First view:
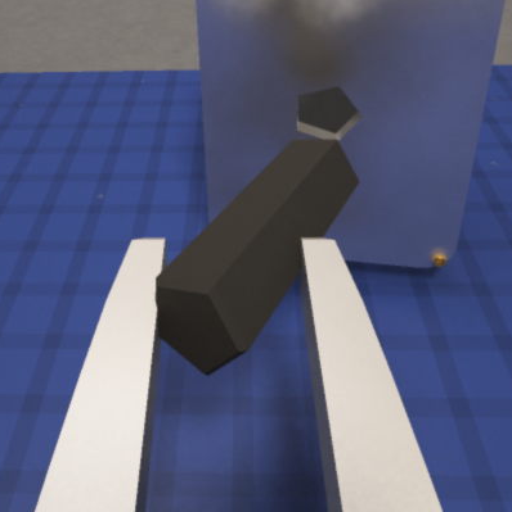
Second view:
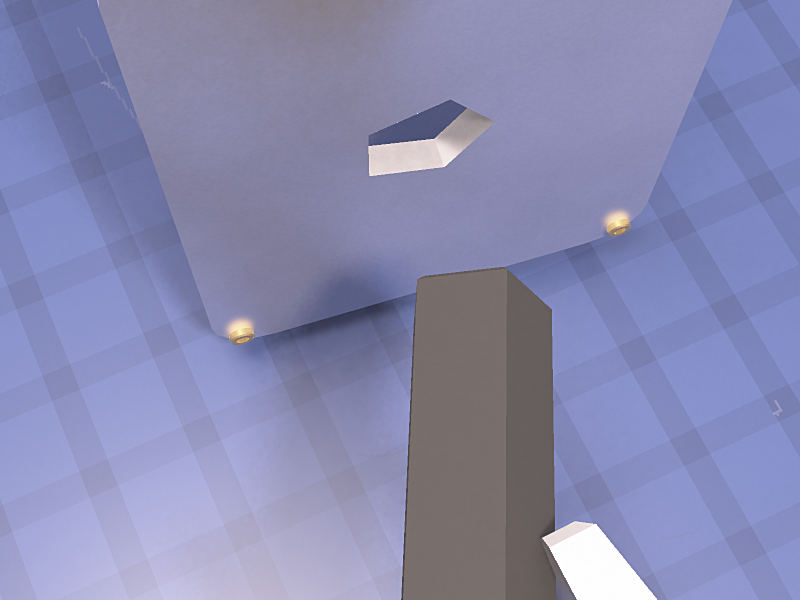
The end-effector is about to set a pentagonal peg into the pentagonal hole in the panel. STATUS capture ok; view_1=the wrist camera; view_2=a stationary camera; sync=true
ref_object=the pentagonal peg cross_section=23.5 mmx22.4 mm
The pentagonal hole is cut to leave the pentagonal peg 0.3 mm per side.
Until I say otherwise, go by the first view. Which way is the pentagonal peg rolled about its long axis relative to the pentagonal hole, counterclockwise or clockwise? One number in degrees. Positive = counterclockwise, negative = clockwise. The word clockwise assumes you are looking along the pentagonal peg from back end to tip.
-2

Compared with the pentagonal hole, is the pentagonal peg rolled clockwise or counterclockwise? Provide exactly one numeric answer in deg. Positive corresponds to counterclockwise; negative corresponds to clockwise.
-2

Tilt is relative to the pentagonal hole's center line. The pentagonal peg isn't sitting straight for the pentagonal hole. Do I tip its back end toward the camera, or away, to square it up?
Away

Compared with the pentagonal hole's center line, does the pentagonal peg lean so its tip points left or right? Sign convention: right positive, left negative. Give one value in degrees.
20

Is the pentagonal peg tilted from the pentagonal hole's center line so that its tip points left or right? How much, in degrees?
Right, 20°
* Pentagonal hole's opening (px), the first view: (326, 114)
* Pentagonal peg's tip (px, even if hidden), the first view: (322, 167)
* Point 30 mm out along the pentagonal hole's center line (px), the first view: (325, 167)
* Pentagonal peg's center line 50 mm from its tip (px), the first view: (249, 257)
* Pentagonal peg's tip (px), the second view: (476, 298)
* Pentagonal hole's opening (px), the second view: (425, 140)
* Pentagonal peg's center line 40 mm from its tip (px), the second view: (472, 529)
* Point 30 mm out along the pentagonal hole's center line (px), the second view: (481, 295)
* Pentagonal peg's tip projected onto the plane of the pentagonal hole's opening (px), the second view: (419, 141)
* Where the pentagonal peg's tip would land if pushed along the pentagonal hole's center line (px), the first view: (323, 114)

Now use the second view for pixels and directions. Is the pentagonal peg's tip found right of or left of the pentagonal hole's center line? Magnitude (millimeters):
Left, 1.0 mm

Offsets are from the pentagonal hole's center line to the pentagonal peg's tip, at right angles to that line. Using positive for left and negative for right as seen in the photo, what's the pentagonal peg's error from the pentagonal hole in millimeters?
+1.0 mm

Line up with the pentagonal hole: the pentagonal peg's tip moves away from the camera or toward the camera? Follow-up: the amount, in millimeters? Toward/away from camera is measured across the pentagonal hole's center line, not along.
Away, 0.4 mm

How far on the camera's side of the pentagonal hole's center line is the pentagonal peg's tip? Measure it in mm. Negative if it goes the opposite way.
0.4
